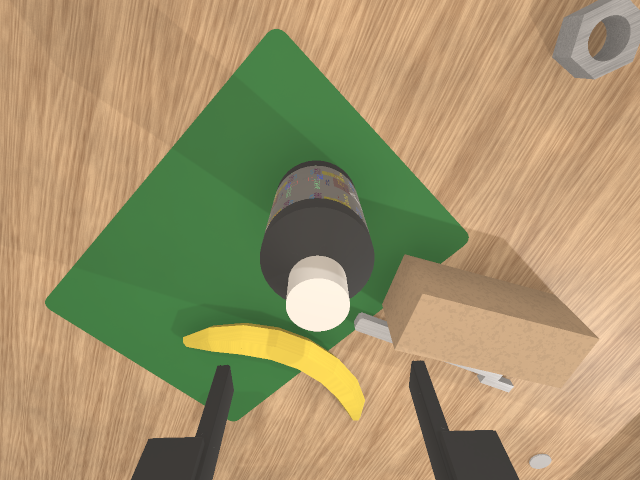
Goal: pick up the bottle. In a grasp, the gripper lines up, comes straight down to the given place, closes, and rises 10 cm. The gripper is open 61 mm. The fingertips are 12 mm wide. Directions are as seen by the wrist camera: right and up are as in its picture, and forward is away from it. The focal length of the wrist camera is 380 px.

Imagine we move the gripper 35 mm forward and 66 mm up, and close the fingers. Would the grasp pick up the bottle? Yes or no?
No

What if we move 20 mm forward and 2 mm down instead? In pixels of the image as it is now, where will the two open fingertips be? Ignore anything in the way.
(244, 363) and (397, 360)

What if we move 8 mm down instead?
(232, 398) and (409, 393)

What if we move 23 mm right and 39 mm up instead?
(299, 264) and (475, 260)

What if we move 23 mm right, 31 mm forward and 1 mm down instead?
(304, 352) and (446, 348)
